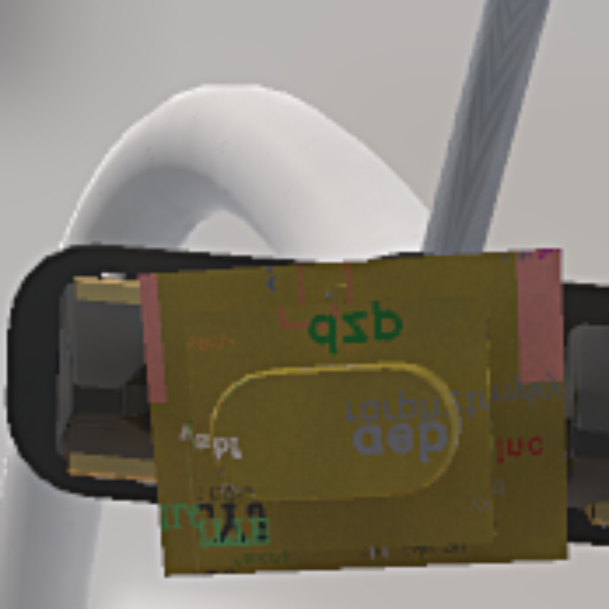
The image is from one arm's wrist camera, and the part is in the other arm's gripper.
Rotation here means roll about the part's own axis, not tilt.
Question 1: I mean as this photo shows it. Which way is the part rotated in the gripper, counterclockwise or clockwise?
counterclockwise
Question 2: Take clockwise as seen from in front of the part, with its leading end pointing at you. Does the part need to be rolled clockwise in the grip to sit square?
yes
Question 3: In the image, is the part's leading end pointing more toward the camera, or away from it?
toward
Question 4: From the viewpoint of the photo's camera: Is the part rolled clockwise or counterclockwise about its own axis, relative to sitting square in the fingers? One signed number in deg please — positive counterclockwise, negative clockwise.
+8
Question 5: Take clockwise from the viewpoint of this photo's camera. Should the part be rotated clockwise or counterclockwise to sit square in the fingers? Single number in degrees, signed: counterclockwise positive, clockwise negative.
-8
